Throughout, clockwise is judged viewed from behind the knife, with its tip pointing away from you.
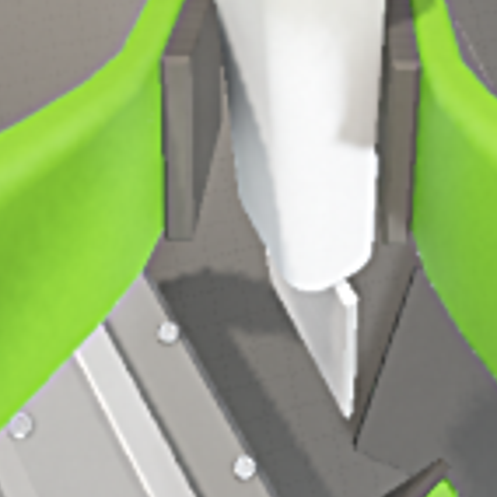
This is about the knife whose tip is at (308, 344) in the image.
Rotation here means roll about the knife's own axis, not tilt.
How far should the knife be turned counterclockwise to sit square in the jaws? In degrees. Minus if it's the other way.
-31
